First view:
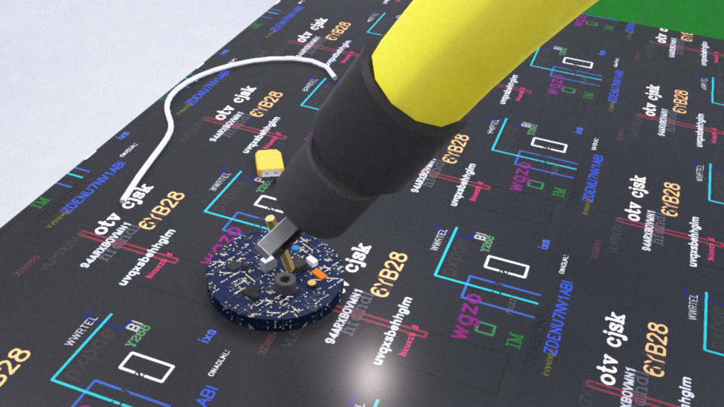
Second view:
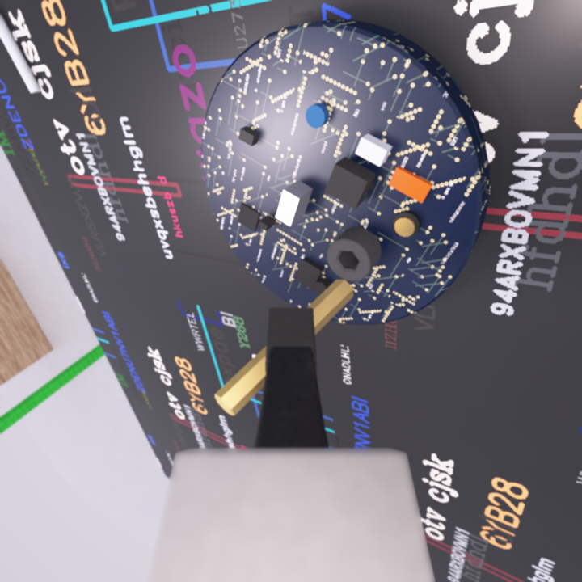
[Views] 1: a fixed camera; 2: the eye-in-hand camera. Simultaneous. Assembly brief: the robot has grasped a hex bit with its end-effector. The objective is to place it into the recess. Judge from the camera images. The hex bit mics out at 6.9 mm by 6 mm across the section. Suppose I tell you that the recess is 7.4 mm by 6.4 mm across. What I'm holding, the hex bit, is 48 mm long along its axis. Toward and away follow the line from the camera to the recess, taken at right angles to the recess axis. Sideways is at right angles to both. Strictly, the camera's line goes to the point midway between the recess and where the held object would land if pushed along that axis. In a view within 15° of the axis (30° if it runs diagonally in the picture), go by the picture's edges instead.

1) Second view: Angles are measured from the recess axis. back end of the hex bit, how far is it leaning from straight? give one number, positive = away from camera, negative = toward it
+16.1°
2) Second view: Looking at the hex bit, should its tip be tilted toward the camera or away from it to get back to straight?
away
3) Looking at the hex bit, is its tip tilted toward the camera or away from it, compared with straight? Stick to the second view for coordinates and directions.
toward
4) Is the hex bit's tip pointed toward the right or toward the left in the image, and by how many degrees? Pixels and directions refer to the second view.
Toward the right, 5.0°
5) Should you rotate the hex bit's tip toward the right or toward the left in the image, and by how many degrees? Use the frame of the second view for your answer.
Toward the left, 5.0°
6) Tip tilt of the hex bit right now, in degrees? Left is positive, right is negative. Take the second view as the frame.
-5.0°
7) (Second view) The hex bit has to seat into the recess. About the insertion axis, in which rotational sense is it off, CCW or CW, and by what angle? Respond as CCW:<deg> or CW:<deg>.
CCW:15.4
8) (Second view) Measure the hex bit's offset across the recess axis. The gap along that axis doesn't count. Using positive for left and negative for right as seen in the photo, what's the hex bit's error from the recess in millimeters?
-5 mm
